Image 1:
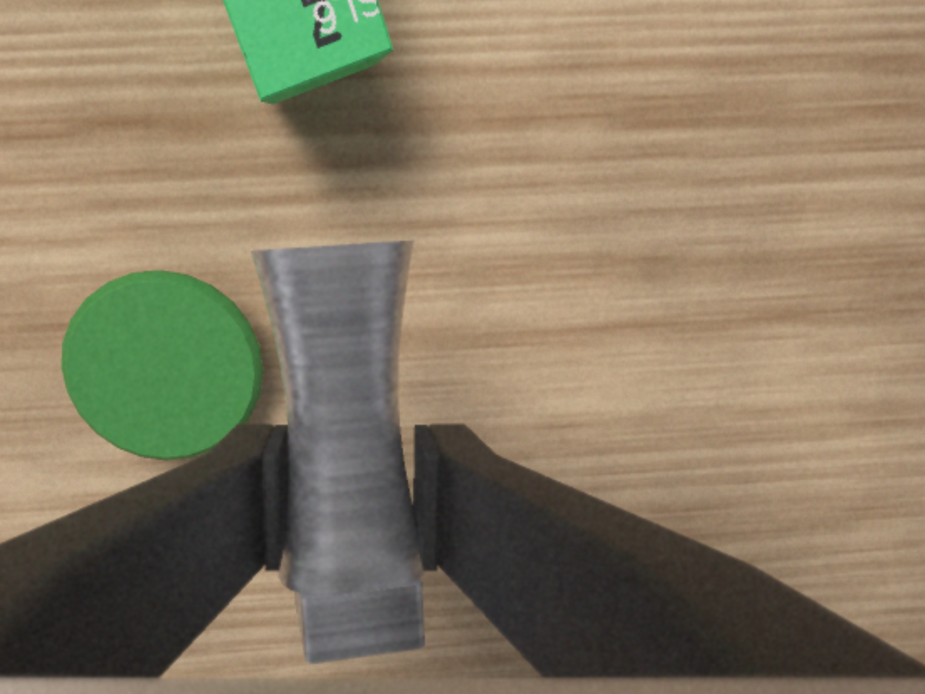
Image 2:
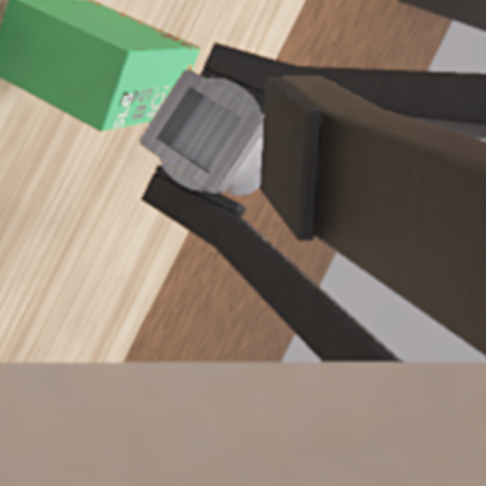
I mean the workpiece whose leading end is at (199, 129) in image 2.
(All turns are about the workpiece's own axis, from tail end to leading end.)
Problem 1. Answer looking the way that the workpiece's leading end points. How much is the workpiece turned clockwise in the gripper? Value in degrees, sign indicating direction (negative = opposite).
-8.8

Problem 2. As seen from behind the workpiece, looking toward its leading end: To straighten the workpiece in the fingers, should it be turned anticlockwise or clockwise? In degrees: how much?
clockwise, 8.8°

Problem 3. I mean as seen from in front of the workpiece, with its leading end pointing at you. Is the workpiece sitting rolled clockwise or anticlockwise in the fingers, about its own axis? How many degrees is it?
clockwise, 8.8°

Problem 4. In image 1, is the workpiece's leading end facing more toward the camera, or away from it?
away
